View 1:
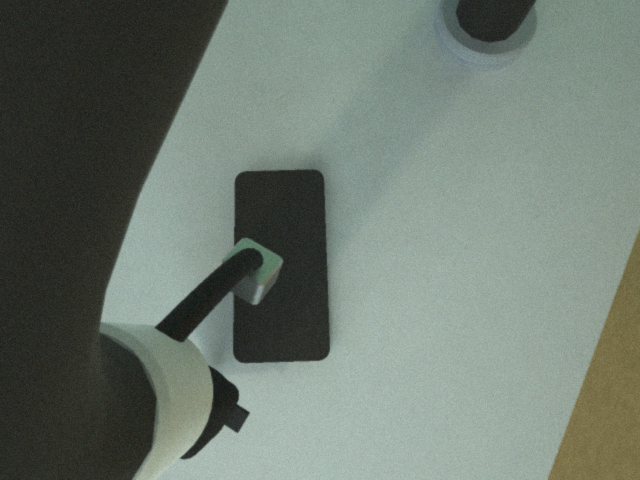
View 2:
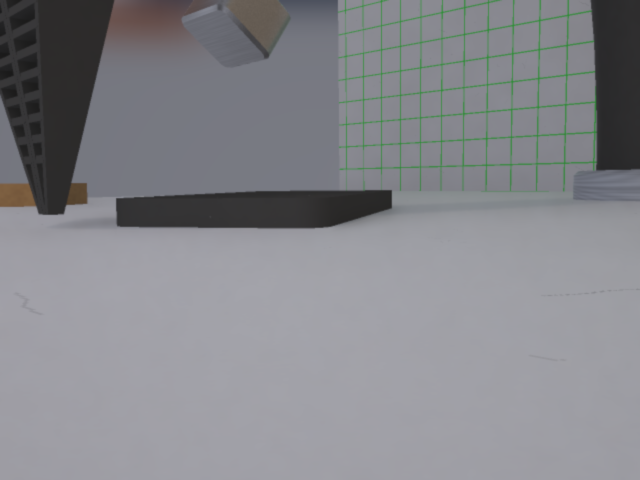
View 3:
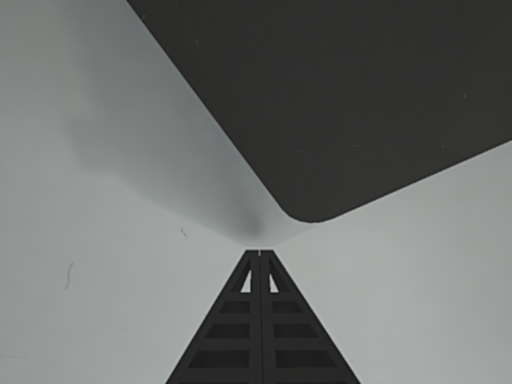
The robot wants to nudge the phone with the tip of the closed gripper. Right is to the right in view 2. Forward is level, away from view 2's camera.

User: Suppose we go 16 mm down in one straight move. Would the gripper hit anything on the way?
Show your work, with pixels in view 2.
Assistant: Path of the gripper's tip: [51, 214] to [53, 263]
Height above the table: 4 mm to -12 mm
After 4 mm, a finger hits the table at [43, 228].
Answer: Yes
